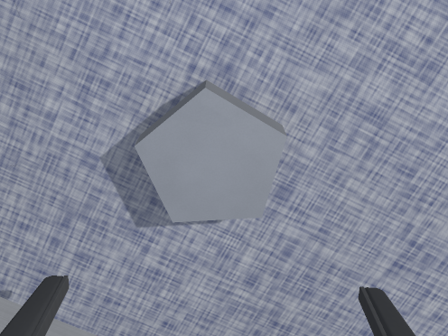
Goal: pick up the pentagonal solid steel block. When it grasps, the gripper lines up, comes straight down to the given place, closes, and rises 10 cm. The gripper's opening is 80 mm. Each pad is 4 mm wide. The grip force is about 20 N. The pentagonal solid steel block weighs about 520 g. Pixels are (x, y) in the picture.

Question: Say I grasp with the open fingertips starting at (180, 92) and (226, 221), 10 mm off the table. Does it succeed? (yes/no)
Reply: yes
